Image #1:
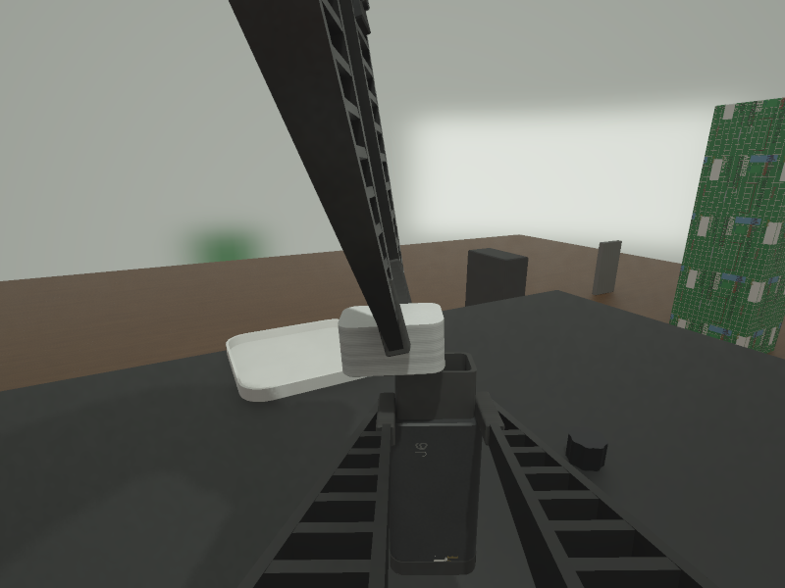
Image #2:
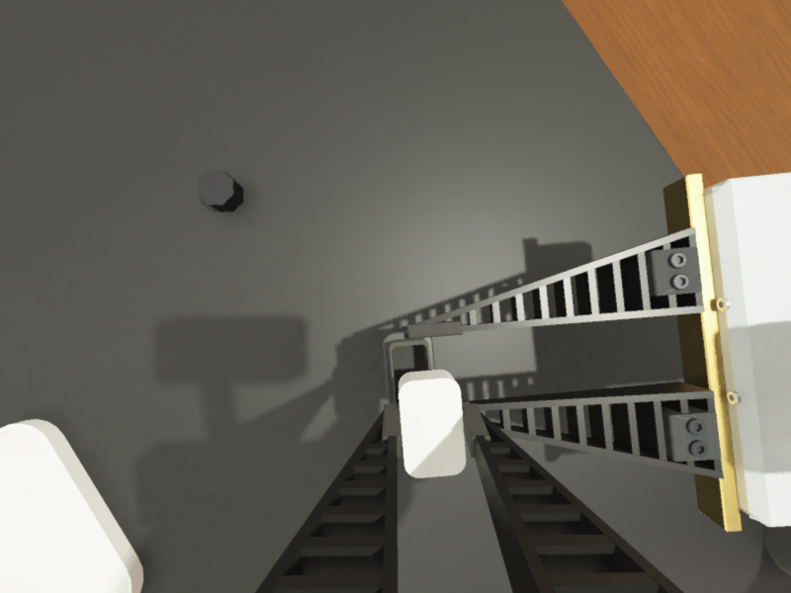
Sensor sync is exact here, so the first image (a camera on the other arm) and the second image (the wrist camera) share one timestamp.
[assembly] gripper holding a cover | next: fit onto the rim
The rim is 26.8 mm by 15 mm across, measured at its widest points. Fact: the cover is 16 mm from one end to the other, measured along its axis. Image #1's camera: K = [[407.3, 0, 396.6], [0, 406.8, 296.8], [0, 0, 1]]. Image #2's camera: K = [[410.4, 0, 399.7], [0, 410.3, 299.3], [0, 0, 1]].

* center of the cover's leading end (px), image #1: [393, 361]
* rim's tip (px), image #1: [434, 362]
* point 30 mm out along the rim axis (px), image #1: [435, 276]
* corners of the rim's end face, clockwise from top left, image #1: [395, 353], [470, 352], [478, 372], [394, 372]
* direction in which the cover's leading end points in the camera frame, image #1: [0.05, 0.95, 0.29]
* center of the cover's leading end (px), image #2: [428, 414]
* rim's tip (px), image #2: [411, 376]
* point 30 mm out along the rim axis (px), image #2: [415, 392]
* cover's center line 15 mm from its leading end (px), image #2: [432, 427]
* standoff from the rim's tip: 2.9 mm
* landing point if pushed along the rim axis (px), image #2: [428, 412]
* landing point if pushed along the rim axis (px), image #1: [394, 369]

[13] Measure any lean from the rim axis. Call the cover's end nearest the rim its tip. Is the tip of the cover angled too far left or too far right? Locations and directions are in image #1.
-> Too far right

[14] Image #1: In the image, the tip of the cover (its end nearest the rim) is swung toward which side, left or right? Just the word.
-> right

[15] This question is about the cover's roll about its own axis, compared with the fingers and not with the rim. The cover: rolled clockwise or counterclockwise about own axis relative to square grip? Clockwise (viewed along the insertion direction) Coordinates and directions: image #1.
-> counterclockwise

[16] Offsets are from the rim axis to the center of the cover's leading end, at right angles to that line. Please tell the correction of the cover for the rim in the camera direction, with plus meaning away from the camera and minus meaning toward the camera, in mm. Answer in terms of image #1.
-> +5.4 mm

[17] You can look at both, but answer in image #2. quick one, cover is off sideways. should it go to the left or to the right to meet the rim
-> to the left

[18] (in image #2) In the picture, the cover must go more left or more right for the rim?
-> More left
